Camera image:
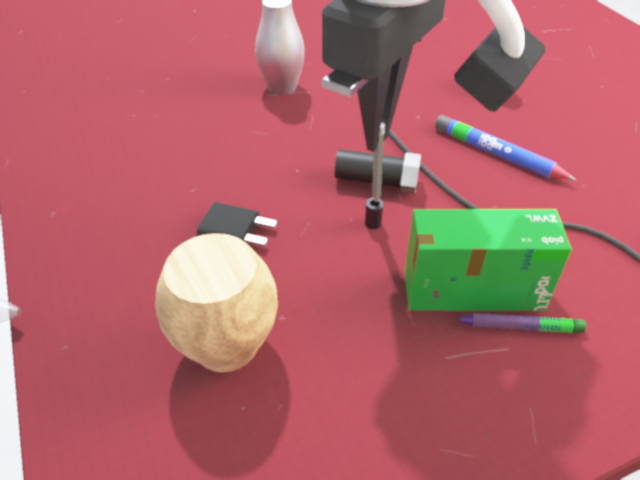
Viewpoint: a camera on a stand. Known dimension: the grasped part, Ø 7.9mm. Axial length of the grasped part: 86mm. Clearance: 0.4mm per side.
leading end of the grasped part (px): [376, 202]
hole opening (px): [374, 203]
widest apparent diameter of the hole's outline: 10 px
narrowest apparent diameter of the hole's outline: 7 px
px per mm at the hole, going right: 1.2
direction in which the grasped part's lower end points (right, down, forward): [0.04, 0.61, 0.79]
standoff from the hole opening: 0.2 mm
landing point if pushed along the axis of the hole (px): [376, 202]

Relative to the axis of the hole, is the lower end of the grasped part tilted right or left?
right

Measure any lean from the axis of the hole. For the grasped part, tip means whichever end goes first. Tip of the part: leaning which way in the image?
Right

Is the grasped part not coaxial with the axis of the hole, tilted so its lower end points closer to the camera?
no

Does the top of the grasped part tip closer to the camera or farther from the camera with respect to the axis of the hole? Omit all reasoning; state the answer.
closer
